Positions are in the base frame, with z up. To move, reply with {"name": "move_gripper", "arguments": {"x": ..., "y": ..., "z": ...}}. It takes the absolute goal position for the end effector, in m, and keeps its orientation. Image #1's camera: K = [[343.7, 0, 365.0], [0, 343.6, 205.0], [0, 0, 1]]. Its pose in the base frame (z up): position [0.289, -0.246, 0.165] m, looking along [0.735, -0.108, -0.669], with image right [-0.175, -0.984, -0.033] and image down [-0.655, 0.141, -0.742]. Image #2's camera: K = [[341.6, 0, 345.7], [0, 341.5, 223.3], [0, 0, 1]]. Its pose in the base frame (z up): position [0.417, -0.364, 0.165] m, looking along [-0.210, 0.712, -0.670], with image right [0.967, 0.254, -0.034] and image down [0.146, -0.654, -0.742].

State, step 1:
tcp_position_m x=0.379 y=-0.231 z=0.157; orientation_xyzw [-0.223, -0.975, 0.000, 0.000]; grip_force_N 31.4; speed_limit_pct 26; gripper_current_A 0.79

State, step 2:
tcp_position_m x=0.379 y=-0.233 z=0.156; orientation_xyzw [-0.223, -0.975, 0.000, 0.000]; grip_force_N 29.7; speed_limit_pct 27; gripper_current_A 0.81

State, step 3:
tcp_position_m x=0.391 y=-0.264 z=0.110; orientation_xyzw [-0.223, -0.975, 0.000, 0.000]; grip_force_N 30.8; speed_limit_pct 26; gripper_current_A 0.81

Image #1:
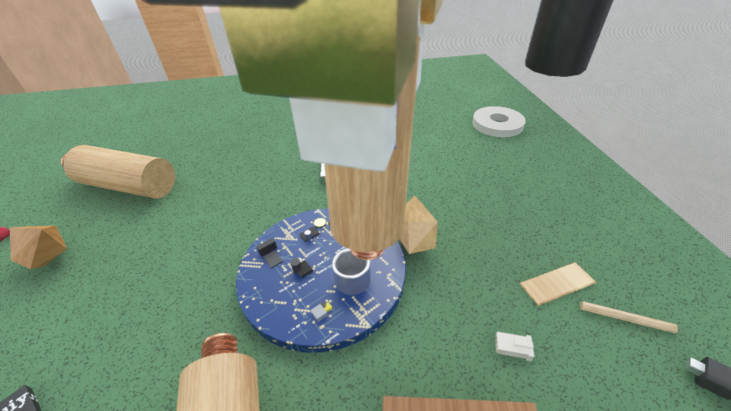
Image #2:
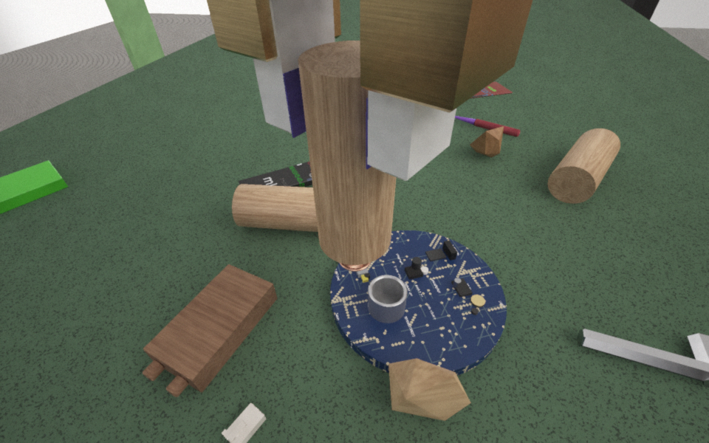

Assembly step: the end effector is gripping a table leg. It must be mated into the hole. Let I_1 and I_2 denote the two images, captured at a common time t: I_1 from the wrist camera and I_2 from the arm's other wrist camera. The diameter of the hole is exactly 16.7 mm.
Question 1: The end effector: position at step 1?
x=0.379 y=-0.231 z=0.157
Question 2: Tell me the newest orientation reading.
[-0.223, -0.975, 0.000, 0.000]
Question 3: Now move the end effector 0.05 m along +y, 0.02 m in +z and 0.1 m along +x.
{"name": "move_gripper", "arguments": {"x": 0.491, "y": -0.214, "z": 0.130}}
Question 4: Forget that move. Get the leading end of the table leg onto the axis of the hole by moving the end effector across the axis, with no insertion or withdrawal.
{"name": "move_gripper", "arguments": {"x": 0.406, "y": -0.257, "z": 0.110}}
